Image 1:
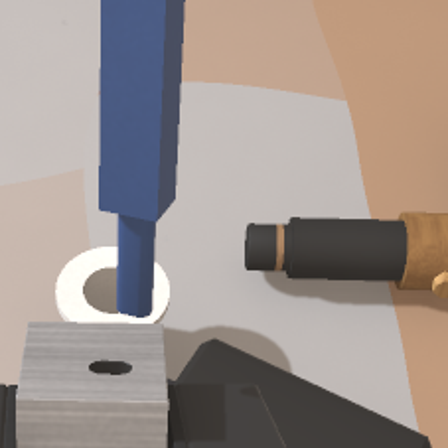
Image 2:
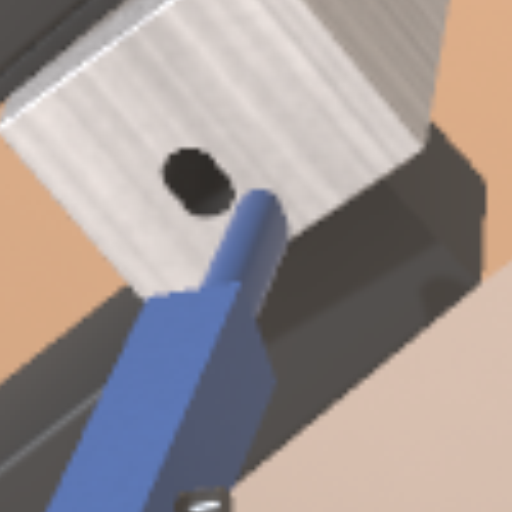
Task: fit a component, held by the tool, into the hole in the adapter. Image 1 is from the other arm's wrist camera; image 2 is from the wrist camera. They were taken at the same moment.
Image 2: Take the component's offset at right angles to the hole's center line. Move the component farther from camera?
Yes
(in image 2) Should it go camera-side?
No.
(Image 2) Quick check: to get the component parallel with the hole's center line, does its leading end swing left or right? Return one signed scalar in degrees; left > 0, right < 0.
5
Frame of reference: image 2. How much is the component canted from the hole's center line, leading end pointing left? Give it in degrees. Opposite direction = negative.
-5
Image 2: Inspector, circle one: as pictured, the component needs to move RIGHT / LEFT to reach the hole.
Left
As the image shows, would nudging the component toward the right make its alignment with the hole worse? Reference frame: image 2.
Yes
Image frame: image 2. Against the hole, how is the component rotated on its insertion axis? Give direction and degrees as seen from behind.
Clockwise 22°
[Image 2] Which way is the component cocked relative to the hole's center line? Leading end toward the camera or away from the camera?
Toward
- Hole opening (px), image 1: (110, 367)
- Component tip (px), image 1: (134, 310)
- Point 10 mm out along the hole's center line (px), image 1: (112, 280)
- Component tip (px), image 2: (264, 218)
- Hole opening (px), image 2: (198, 183)
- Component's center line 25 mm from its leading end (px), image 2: (155, 469)
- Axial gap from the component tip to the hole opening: 5 mm
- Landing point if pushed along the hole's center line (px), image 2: (274, 179)
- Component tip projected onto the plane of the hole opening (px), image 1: (133, 352)
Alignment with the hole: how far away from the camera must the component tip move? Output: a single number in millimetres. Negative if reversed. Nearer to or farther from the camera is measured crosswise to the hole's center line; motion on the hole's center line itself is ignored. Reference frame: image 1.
-4
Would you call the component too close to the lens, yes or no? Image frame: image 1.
No
